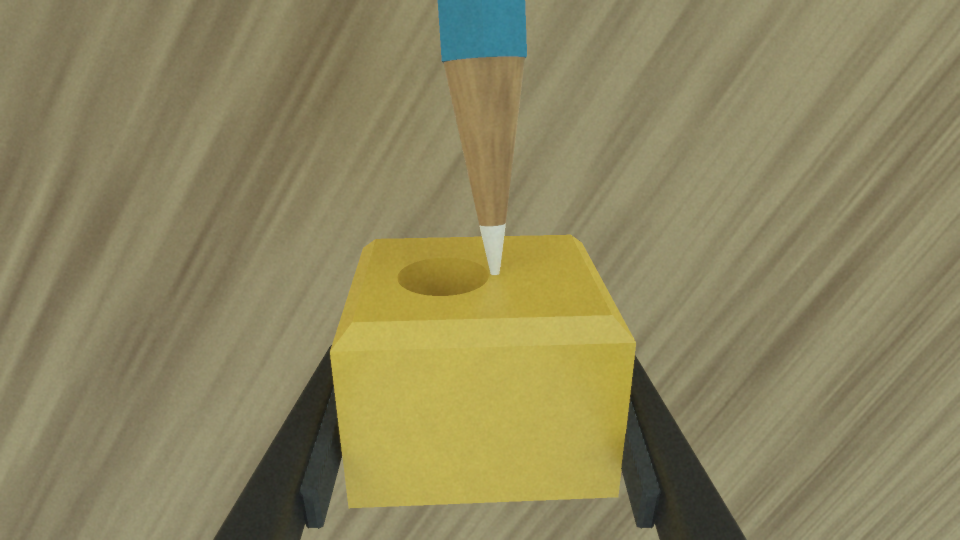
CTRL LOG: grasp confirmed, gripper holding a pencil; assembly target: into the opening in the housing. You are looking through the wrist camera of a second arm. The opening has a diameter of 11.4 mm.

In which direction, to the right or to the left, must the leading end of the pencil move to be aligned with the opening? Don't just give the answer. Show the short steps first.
Leading end at (495, 273), opening at (443, 275)
Gap along the axis ≈ 0.2 mm
Pushed straight in, it lands at (495, 275)
Its miss has a component of 51.9 px to the right
Scale that way ≈ 8.05 px/mm
Offset = 51.9 / 8.05 = 6.4 mm
=> Left
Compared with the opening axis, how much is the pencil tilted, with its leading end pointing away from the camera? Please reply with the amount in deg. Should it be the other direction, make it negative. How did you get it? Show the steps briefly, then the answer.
If it were straight, the pencil would be seen about 65° from end-on
It's seen about 75° from end-on
Its rear end leans 75 - 65 = 10° further from the camera, so its leading end points nearer to the camera
=> -10
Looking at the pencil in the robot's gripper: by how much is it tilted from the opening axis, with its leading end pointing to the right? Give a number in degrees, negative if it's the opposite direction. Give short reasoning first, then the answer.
Leading end at (495, 273)
20 mm back along its center line: (486, 107)
If it were straight, that would be at (496, 109)
The difference has a component of 8.6 px to the left
At about 8.81 px/mm, that's 8.6 / 8.81 = 1.0 mm
Its rear end leans asin(1.0 / 20) = 3° that way, so its leading end points to the right
=> 3
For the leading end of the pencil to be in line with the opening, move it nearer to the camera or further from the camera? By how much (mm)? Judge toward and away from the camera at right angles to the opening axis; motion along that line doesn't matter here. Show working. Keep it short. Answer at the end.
Leading end at (495, 273), opening at (443, 275)
Gap along the axis ≈ 0.2 mm
Pushed straight in, it lands at (495, 275)
Its miss has a component of 0.7 px nearer to the camera
Scale that way ≈ 3.37 px/mm
Offset = 0.7 / 3.37 = 0.2 mm
=> Further, 0.2 mm
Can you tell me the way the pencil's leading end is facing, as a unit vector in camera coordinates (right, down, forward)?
[0.06, 0.97, 0.25]
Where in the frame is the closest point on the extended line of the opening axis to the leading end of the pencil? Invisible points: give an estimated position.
(443, 273)
